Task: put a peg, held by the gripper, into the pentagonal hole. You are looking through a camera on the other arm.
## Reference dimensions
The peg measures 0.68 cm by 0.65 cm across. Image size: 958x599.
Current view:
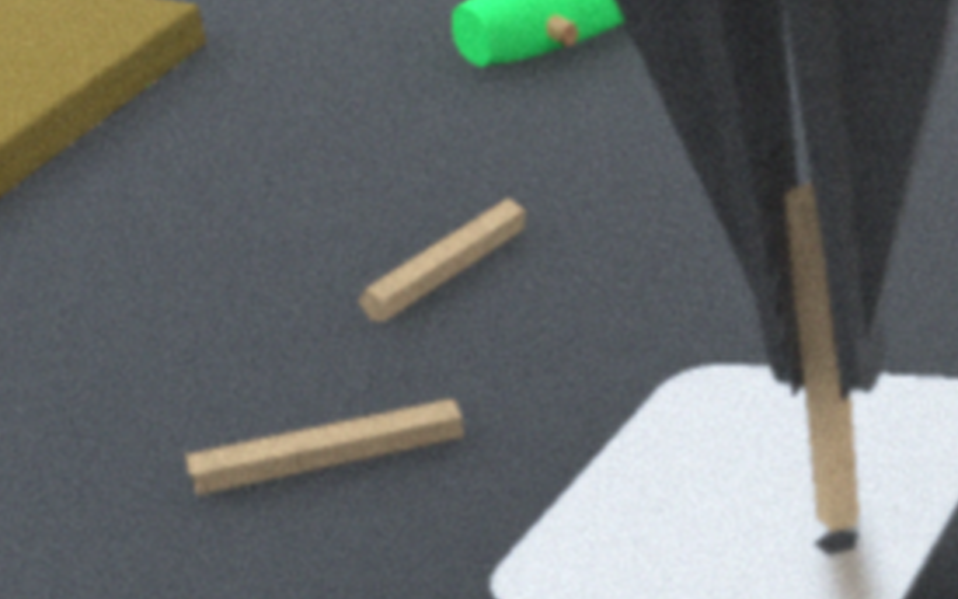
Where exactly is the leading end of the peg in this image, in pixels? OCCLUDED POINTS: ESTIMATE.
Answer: (839, 518)

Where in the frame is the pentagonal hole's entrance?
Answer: (837, 541)

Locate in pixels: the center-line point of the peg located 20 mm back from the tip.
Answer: (830, 396)

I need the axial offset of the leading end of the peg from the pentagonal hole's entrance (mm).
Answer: 1.3

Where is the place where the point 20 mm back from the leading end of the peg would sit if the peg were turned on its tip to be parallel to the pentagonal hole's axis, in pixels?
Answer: (820, 396)

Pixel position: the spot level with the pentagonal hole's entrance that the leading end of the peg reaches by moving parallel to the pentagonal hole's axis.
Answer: (841, 525)

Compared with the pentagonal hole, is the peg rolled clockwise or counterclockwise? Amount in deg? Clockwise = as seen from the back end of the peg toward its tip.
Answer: Hard to tell from this view: probably between 7° clockwise and 25° counterclockwise. A closer look or another angle would help.

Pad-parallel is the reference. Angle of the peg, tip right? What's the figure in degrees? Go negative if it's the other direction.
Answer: -2

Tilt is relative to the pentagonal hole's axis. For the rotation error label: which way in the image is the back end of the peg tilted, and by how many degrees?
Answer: Right, 4°

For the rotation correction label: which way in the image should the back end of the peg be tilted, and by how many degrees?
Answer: Left, 4°

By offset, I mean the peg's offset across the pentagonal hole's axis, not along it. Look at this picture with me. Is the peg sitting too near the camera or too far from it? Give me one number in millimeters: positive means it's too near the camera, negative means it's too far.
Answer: -4.0 mm
